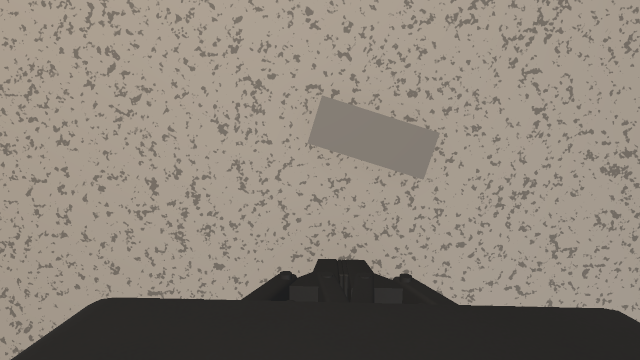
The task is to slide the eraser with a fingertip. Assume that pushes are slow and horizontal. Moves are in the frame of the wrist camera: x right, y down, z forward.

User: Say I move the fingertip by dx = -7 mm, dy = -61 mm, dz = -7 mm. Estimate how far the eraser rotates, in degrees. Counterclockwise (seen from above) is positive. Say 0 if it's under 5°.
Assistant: -31

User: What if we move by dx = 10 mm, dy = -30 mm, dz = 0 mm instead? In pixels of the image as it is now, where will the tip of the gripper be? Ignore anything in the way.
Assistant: (362, 206)
